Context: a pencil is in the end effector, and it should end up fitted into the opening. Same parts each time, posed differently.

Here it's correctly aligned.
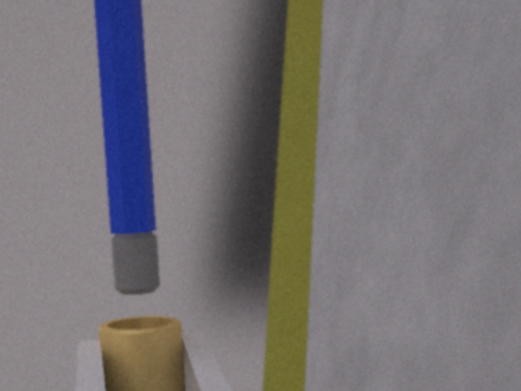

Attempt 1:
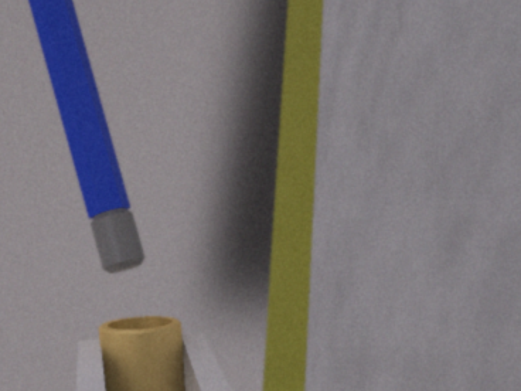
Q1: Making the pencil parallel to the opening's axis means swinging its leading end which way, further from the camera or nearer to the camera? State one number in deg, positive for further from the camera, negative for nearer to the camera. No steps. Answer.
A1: 12
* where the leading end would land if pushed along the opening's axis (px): [128, 318]

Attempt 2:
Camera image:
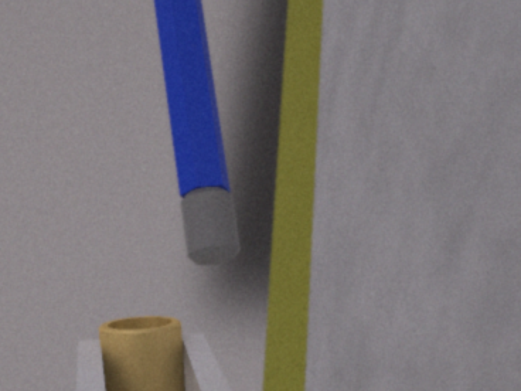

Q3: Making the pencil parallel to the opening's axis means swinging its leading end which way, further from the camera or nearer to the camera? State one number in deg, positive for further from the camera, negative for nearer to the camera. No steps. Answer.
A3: 22
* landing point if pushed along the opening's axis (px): [218, 339]

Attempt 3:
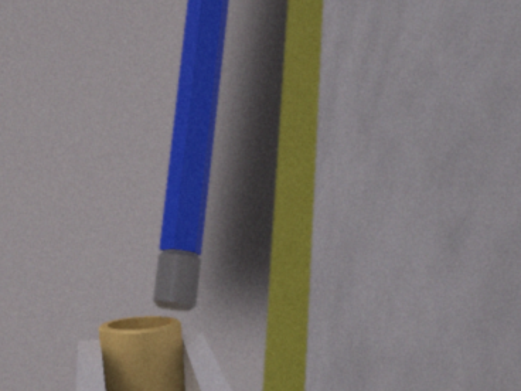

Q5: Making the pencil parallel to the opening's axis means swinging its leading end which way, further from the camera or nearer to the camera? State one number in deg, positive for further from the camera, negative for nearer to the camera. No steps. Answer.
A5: 13
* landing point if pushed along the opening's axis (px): [174, 314]

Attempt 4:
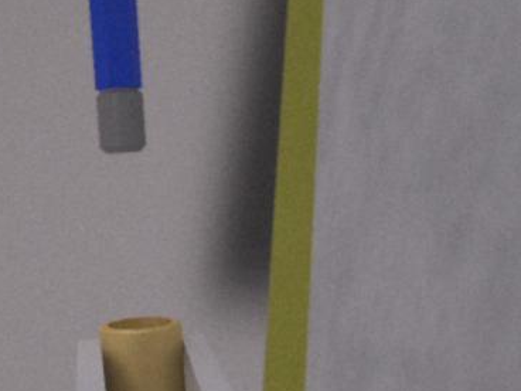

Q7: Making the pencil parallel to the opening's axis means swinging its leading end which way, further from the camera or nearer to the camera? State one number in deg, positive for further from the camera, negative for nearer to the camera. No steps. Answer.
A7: 0
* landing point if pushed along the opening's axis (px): [134, 323]

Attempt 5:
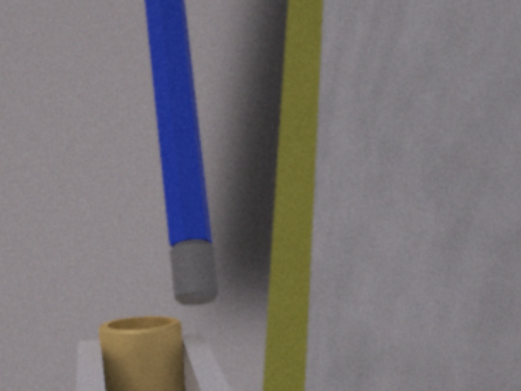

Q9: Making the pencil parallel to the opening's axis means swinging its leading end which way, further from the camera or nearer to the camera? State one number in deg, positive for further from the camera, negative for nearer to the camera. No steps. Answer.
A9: 20
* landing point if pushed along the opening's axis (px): [198, 318]

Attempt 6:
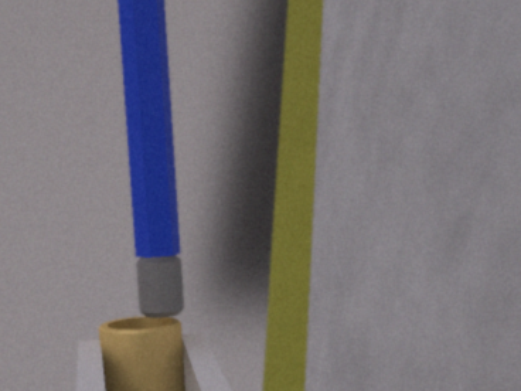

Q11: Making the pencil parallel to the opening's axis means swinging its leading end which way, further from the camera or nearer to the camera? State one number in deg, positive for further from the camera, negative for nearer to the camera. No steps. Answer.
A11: 1
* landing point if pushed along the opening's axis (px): [162, 321]

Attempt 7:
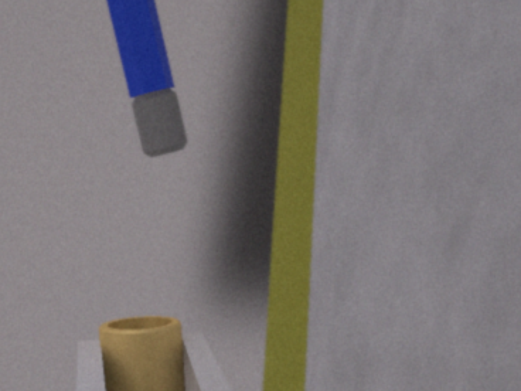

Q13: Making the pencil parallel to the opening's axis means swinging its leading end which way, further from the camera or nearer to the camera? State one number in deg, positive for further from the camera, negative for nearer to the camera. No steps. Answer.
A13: -3
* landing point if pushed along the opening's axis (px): [176, 318]
